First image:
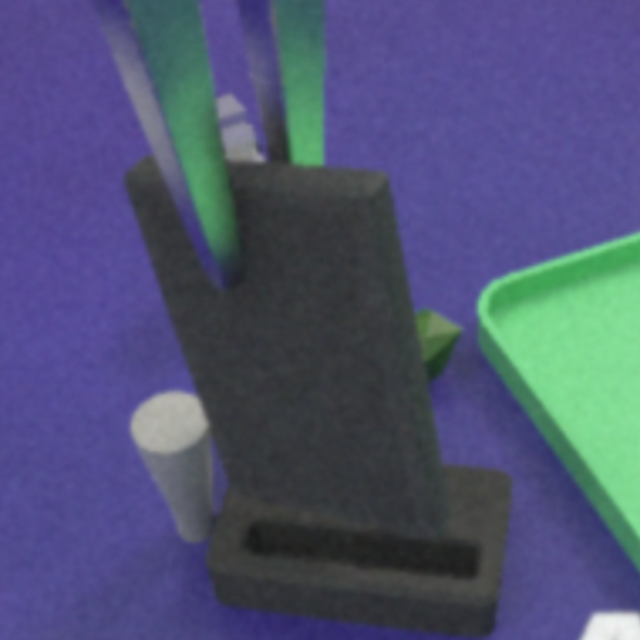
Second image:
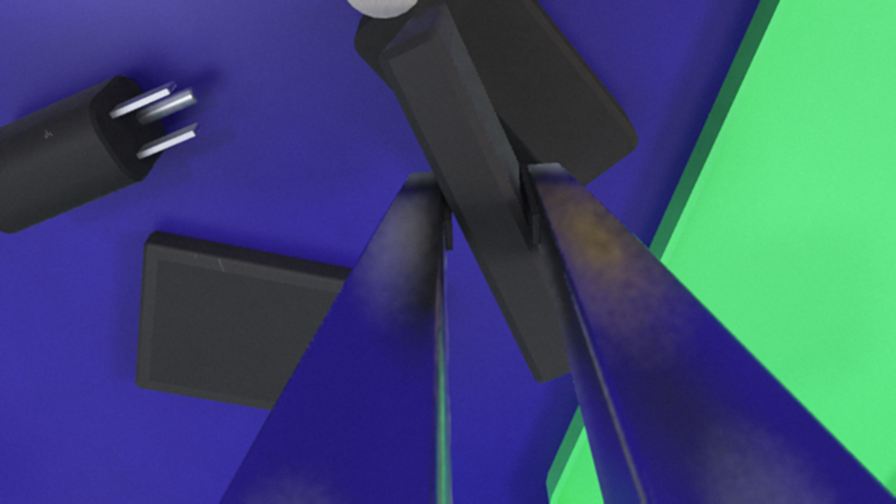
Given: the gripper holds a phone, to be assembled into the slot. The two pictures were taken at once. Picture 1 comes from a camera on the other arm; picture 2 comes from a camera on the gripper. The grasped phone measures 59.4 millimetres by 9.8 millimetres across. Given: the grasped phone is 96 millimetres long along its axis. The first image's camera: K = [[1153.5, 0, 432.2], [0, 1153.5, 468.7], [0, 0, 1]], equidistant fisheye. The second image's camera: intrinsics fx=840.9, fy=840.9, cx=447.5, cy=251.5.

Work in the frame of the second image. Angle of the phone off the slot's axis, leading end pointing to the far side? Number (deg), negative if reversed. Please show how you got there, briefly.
If it were straight, the phone would be seen about 21° from end-on
It's seen about 10° from end-on
Its back end leans 21 - 10 = 11° to the near side, so its leading end points to the far side
Final answer: 11
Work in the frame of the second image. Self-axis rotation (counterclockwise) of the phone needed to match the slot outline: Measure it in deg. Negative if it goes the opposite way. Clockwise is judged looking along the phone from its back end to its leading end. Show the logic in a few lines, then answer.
Across its leading end, its midline runs from [464, 120] to [488, 109]
Matched to the slot, that would run from [466, 123] to [486, 106]
So it's rolled about 15° clockwise
Final answer: 15
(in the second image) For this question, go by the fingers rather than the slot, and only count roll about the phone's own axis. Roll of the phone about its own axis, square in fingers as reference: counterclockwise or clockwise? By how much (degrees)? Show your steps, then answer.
Across its leading end, its midline runs from [464, 120] to [488, 109]
Square in the fingers, that would run from [463, 115] to [489, 114]
So it's rolled about 21° counterclockwise
Final answer: Counterclockwise, 21 degrees
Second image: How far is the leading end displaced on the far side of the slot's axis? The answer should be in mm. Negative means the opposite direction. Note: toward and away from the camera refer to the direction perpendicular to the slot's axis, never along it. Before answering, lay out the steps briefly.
The second image: leading end at [476, 115], slot at [476, 123]
The first image: leading end at [339, 507], slot at [360, 547]
Let g be the gap along the axis, d the offset away from the second image's camera, and s the offset to the right in the second image
s ≈ 0.1 mm
In the second image it looks -2.2 mm out along the axis: 0.37 g + 0.93 d = -2.2
In the first image it looks 10.5 mm out along the axis: 0.57 g - 0.61 d + 0.55 s = 10.5
Solving: g = 11.1 mm, d = -6.8 mm
Final answer: -6.8
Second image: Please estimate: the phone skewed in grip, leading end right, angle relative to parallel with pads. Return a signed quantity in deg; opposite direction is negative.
1
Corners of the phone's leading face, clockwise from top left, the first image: [251, 476], [447, 520], [436, 540], [238, 494]
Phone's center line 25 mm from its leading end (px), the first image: [318, 433]
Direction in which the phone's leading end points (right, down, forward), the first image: [0.14, 0.72, 0.68]
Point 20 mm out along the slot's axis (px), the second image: [479, 152]
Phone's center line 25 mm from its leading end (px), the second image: [478, 133]
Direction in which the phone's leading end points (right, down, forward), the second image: [0.01, -0.32, 0.95]
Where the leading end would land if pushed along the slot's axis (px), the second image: [474, 100]
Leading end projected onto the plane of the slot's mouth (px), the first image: [342, 532]
